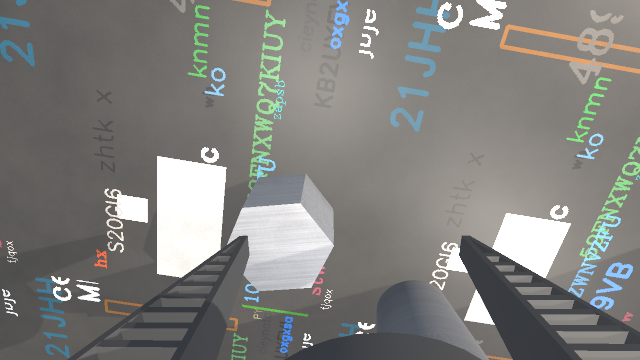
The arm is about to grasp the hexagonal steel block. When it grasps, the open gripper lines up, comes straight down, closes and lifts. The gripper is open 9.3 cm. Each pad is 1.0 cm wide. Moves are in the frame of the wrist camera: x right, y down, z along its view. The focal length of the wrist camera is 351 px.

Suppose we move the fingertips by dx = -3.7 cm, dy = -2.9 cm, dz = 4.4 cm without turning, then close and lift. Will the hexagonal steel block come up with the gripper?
No

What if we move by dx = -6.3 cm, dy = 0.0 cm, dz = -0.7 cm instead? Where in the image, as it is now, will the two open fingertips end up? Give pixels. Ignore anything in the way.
(97, 248) and (317, 248)

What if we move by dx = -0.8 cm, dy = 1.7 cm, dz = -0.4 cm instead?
(227, 285) and (444, 286)

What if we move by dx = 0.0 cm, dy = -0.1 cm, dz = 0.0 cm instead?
(248, 243) and (460, 243)

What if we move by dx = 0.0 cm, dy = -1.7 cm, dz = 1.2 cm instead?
(253, 205) and (450, 205)
